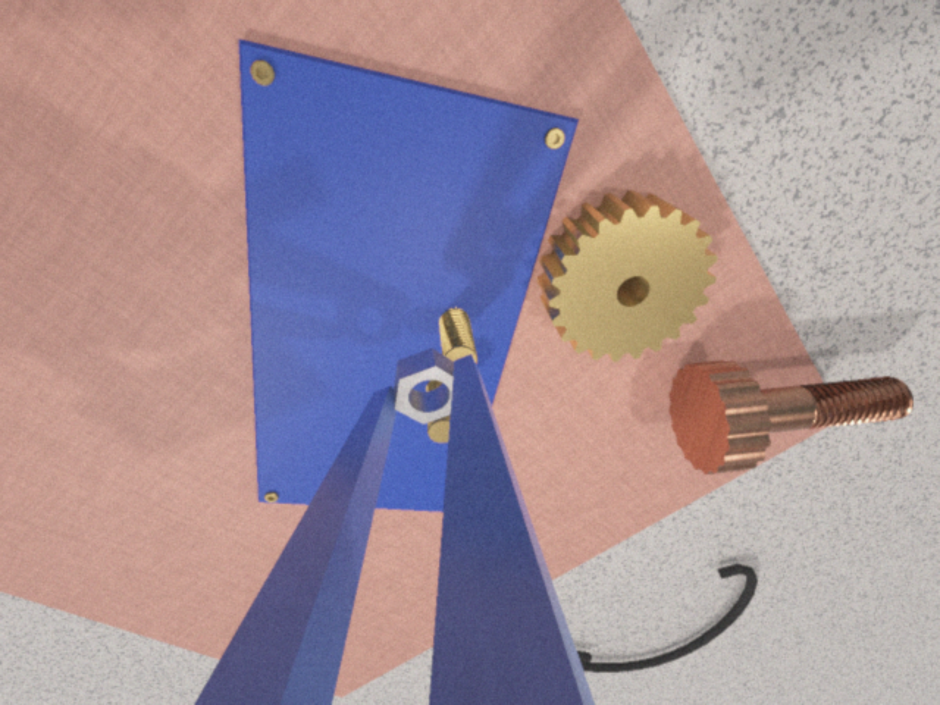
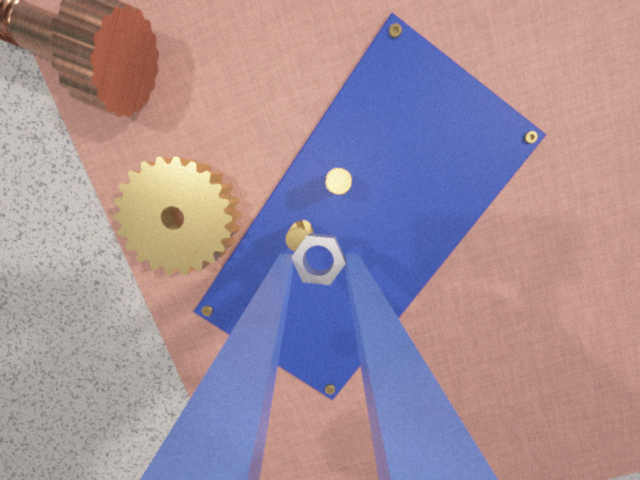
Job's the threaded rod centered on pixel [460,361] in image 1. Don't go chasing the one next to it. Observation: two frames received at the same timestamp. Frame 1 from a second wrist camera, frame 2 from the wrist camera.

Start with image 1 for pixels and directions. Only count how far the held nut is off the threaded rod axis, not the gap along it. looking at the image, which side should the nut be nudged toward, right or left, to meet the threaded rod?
right

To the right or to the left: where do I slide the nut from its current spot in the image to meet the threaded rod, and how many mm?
To the right, 10 mm

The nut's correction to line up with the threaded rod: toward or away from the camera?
Away

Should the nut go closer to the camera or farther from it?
Farther

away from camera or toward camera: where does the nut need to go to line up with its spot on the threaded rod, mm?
away from camera, 1 mm

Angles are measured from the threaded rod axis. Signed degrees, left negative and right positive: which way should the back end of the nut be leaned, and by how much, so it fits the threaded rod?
-4.5°

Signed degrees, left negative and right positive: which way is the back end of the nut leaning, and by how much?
+4.5°

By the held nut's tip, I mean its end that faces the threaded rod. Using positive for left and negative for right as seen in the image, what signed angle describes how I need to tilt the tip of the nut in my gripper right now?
-4.5°
